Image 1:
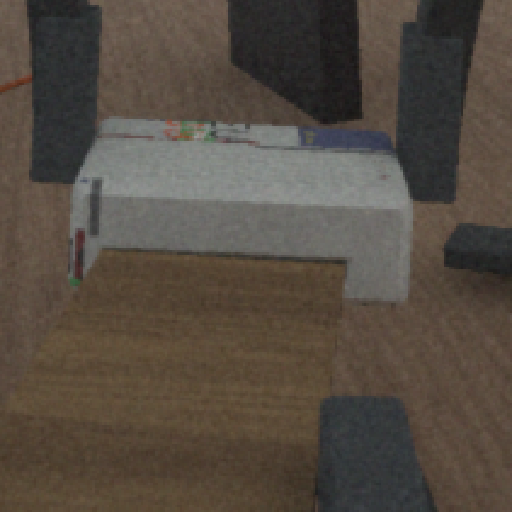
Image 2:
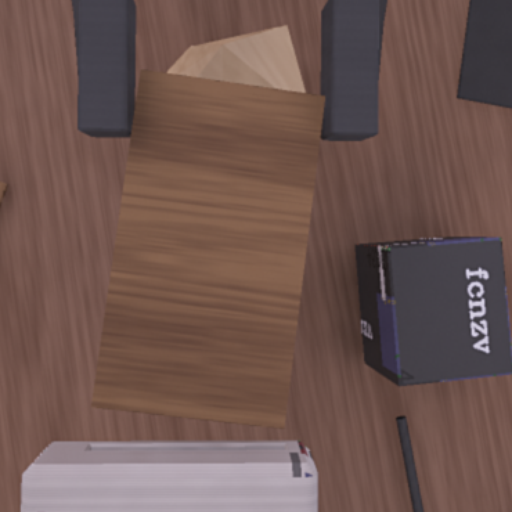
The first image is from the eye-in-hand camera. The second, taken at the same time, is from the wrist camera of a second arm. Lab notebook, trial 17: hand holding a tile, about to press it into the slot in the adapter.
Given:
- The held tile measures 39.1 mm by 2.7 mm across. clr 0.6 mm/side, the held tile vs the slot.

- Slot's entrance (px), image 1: (224, 267)
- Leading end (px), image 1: (222, 265)
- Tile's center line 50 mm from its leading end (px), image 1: (157, 439)
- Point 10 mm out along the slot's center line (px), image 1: (222, 294)
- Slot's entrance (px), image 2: (187, 446)
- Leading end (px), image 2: (188, 416)
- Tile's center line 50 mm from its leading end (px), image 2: (221, 173)
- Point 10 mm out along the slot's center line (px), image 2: (188, 397)
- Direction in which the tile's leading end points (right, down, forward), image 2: [-0.13, 0.99, -0.09]
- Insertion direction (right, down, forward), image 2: [-0.01, 1.00, -0.08]
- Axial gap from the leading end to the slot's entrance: 6.8 mm
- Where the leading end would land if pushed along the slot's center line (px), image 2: (188, 451)
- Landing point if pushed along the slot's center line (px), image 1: (223, 247)
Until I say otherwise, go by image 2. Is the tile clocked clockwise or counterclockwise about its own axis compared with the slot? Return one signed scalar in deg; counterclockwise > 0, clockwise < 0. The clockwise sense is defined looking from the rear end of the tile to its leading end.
2
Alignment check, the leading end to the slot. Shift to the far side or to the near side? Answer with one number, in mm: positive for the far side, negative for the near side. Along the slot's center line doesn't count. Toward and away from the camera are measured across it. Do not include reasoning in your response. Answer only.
3.4
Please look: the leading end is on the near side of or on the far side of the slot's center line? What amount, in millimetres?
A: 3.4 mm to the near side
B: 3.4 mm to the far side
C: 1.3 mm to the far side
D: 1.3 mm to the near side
A
